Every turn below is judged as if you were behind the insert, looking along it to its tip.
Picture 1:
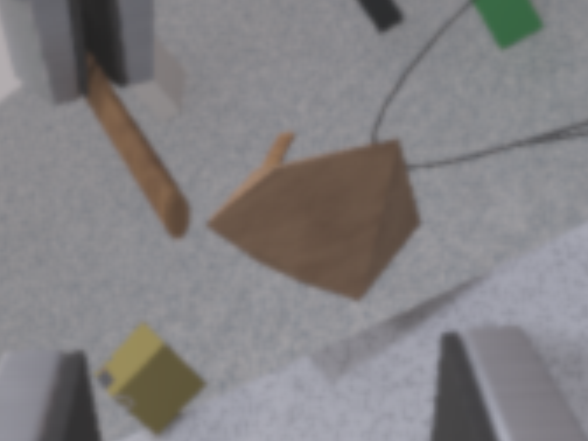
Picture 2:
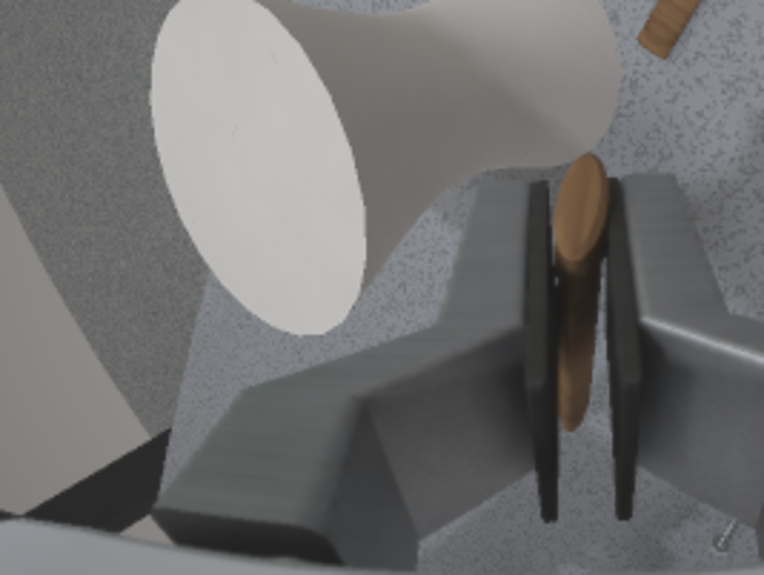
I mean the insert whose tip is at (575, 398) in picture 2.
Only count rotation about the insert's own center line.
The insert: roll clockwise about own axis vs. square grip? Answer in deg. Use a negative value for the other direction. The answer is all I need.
11
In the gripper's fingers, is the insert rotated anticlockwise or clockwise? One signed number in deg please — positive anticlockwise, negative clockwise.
-11
